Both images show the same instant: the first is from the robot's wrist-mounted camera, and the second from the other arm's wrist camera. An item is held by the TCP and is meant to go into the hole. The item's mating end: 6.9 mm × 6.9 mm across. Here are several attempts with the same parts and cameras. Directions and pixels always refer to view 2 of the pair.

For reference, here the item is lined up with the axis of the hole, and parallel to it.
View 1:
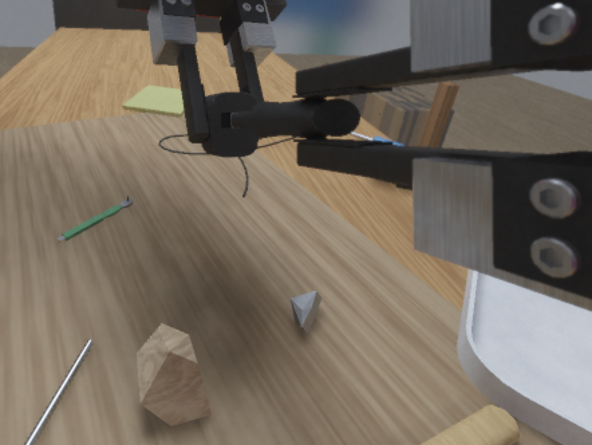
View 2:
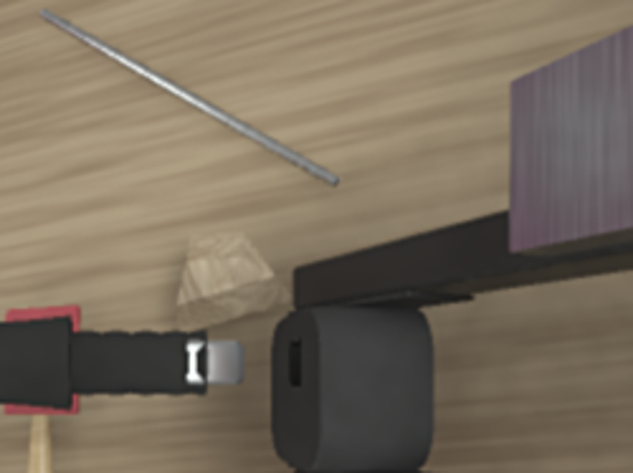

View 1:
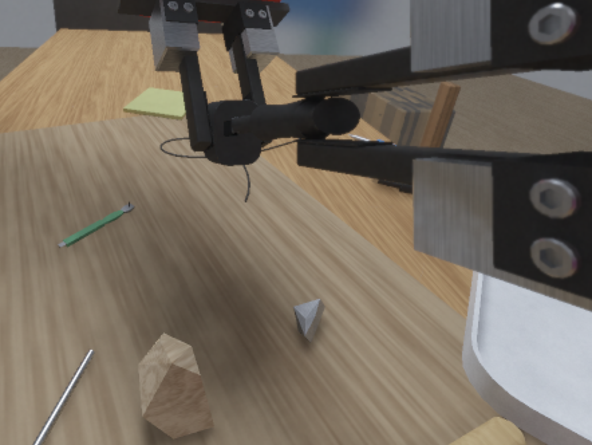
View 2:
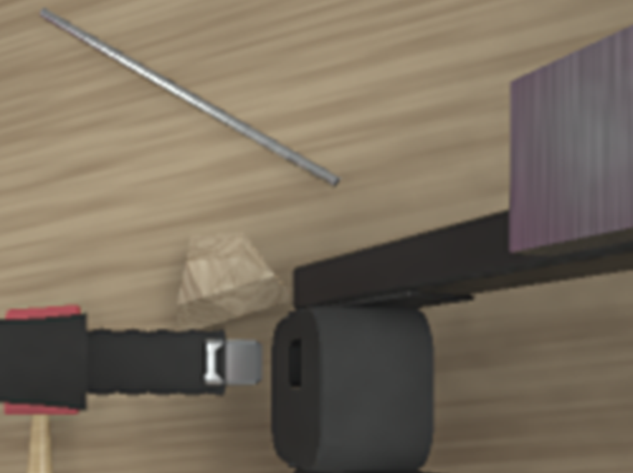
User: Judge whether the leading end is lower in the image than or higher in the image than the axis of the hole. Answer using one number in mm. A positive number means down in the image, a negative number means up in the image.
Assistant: -0.1

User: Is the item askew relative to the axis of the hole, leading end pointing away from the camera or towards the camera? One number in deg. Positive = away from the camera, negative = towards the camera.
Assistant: 2

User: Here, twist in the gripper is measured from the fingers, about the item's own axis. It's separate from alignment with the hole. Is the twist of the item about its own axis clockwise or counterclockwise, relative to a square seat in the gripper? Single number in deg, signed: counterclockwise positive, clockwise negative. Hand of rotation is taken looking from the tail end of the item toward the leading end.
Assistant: 0

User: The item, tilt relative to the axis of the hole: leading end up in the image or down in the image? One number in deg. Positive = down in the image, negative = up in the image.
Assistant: 0

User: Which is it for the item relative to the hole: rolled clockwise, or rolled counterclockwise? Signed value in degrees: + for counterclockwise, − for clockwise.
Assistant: 0

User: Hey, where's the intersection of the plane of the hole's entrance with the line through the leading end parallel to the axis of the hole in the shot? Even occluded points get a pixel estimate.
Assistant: (297, 363)

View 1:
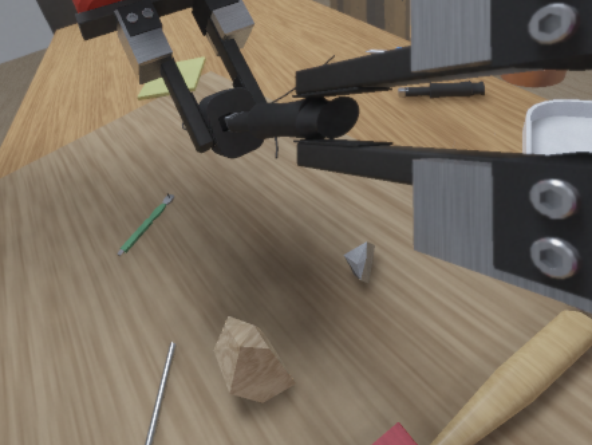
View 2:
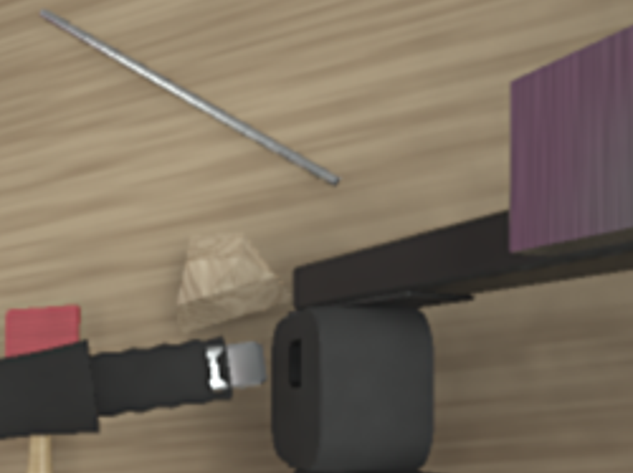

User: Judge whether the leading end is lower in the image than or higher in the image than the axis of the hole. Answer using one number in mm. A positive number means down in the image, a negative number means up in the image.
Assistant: 0.0

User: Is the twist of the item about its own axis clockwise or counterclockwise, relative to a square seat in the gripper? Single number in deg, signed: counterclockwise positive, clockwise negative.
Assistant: 23

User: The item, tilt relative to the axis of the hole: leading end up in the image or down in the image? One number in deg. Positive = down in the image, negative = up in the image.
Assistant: -8

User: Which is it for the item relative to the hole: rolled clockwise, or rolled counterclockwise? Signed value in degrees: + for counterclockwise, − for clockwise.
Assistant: 2

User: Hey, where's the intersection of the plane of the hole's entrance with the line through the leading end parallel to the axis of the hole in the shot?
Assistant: (295, 363)

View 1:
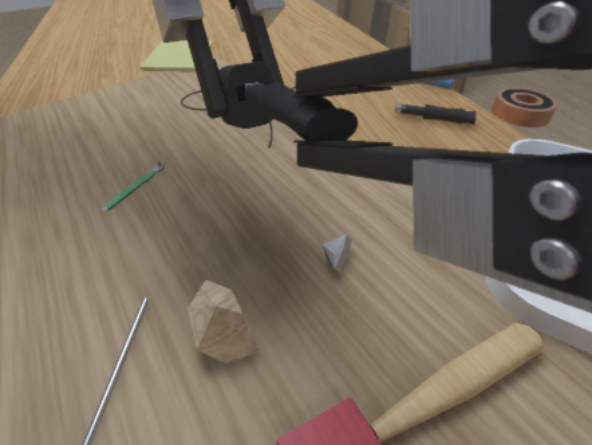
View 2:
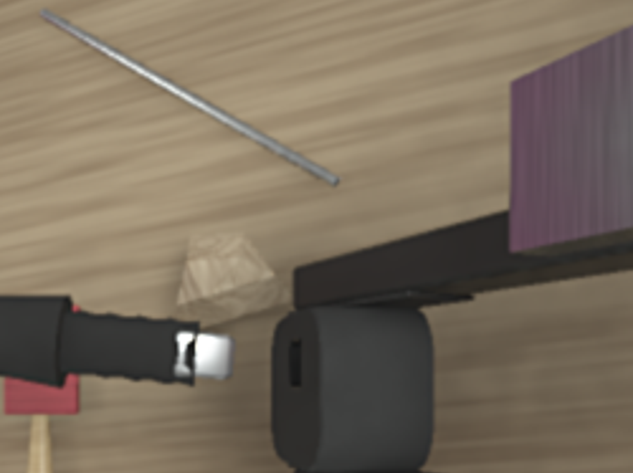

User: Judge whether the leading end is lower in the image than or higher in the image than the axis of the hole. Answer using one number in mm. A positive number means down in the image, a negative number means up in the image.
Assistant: -0.9

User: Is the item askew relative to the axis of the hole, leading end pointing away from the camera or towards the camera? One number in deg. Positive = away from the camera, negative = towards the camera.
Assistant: -7

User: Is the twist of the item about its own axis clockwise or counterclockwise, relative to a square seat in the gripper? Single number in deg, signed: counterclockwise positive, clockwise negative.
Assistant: 5

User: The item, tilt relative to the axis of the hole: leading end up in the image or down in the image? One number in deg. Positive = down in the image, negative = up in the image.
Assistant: 5

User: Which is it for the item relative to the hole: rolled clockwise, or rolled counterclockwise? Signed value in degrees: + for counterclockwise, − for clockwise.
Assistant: -5

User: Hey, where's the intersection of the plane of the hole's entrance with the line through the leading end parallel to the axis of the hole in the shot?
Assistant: (298, 357)

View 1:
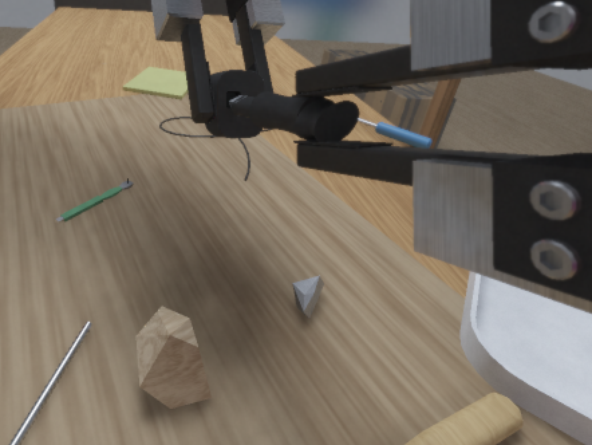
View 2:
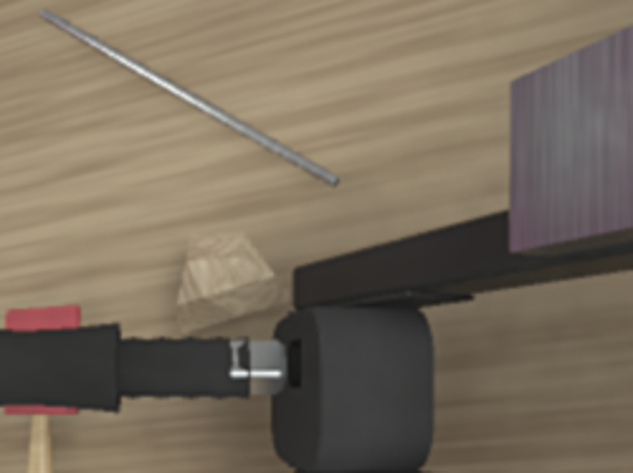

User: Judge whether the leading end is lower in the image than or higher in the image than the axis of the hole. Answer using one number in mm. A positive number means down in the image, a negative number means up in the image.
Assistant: 0.7

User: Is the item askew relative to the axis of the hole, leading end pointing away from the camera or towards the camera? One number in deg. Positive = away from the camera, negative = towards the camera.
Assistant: -5

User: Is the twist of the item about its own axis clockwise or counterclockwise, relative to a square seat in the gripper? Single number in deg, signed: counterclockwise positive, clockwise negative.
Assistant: 28

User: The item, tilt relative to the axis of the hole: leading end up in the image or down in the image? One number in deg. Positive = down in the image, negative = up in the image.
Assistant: 0

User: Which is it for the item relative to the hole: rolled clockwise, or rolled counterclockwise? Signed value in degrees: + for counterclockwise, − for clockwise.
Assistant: 28

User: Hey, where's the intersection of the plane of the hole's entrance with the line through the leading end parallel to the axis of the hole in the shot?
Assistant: (291, 367)
